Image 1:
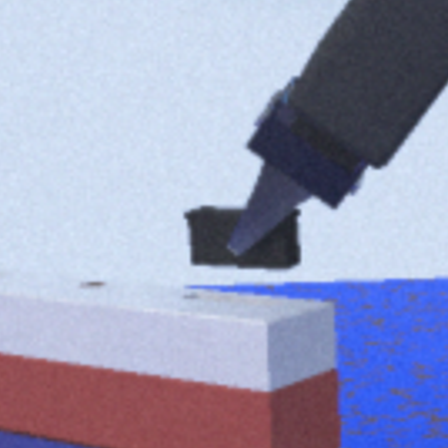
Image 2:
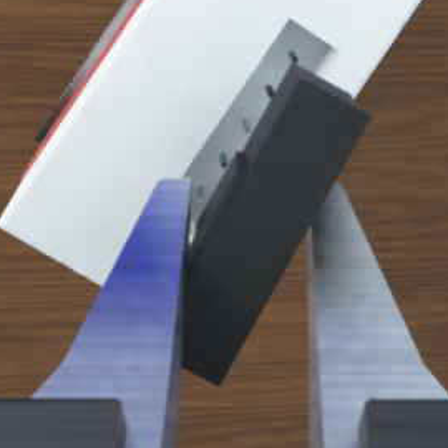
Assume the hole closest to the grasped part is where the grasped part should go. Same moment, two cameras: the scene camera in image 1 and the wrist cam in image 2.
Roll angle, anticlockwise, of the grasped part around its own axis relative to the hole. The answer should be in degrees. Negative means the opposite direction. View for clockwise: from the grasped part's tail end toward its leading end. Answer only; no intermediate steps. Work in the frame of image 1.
5
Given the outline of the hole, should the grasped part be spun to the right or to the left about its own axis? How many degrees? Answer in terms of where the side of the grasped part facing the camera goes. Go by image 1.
left, 5°
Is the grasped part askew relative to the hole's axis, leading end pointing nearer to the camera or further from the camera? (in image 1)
further
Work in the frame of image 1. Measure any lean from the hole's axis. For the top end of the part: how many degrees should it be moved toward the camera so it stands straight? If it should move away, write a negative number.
-3°
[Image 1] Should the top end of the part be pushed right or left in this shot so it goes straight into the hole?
Right.
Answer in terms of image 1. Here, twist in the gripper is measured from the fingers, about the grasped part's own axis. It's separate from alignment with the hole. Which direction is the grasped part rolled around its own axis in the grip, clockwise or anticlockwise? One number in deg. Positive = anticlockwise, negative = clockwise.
-28
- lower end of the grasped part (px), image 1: [246, 264]
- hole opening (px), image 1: [231, 299]
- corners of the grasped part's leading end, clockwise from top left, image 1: [191, 265], [207, 259], [301, 264], [286, 271]
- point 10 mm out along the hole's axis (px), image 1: [230, 265]
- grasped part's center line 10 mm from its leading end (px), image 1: [243, 231]
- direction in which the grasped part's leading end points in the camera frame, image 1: [0.08, 0.99, 0.14]
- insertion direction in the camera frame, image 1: [0.03, 1.00, 0.08]
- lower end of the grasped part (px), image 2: [258, 188]
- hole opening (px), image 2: [248, 133]
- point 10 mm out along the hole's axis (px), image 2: [253, 155]
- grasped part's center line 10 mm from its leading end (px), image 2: [259, 214]
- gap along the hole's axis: 10.1 mm
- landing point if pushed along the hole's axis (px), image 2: [252, 164]
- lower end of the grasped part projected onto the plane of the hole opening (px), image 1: [247, 298]
